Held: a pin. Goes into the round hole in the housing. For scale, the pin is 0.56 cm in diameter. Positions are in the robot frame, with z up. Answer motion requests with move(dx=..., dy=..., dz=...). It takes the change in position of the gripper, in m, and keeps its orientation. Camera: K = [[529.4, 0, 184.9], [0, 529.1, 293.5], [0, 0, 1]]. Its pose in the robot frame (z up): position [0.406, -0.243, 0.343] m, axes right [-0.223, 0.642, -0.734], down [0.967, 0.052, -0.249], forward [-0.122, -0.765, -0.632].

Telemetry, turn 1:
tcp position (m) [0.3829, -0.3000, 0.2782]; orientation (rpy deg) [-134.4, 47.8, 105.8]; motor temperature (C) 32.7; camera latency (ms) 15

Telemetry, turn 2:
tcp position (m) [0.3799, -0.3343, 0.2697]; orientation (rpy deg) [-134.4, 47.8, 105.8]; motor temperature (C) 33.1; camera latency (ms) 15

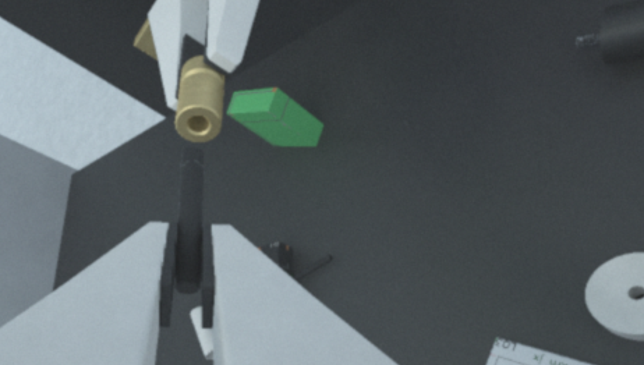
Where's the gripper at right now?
[0.3799, -0.3343, 0.2697]
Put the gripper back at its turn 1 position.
move(dx=0.0030, dy=0.0343, dz=0.0085)
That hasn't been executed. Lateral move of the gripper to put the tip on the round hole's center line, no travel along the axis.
move(dx=0.0033, dy=-0.0048, dz=-0.0055)
